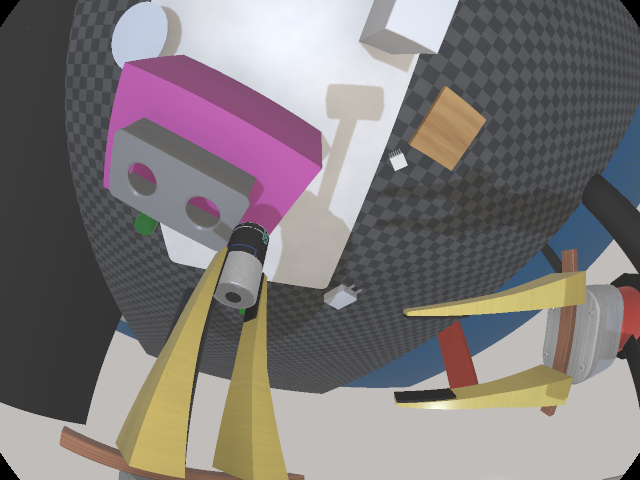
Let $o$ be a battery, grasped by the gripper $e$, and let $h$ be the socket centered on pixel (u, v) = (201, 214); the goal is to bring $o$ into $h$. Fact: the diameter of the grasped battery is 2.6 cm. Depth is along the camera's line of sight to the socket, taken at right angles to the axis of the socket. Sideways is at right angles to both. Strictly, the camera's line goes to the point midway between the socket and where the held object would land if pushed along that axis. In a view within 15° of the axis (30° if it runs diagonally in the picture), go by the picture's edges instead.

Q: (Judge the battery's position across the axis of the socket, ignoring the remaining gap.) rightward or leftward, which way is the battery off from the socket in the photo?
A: rightward
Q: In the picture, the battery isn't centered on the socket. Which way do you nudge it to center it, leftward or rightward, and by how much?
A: Leftward, 38 mm
